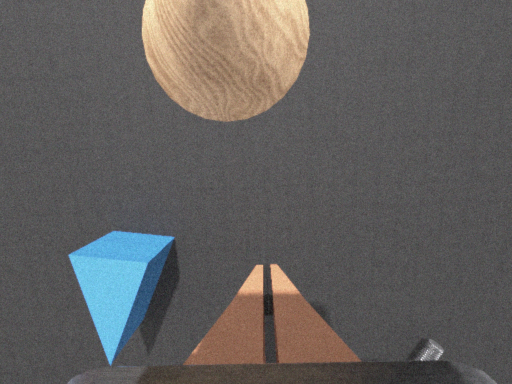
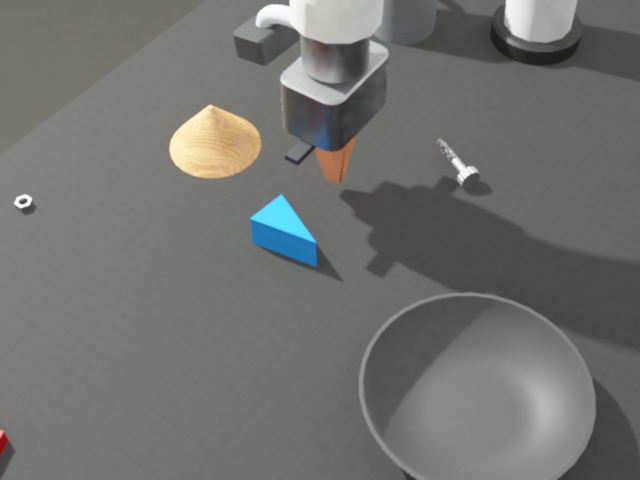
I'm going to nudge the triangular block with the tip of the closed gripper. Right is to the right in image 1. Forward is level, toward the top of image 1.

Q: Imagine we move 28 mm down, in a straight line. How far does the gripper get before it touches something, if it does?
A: About 13 mm

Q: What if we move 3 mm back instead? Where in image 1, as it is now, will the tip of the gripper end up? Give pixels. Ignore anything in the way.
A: (267, 278)

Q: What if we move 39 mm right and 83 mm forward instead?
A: (351, 110)

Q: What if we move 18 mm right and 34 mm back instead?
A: (298, 329)

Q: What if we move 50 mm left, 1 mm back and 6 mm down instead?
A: (178, 267)
